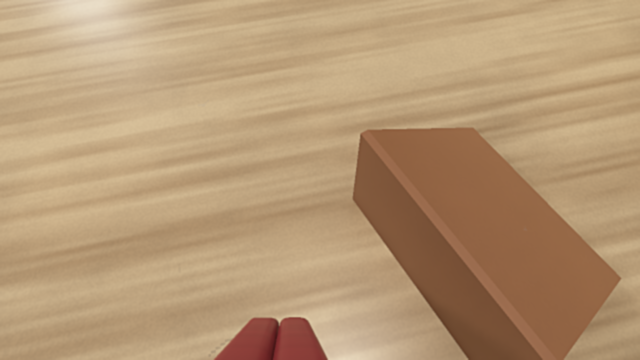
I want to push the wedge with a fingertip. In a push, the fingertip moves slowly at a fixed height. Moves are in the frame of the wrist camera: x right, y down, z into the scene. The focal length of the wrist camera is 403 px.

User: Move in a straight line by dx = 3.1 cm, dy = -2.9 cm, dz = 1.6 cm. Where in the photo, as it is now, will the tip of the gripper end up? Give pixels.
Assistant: [407, 192]

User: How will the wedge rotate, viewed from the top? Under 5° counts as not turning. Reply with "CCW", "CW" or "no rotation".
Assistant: CW
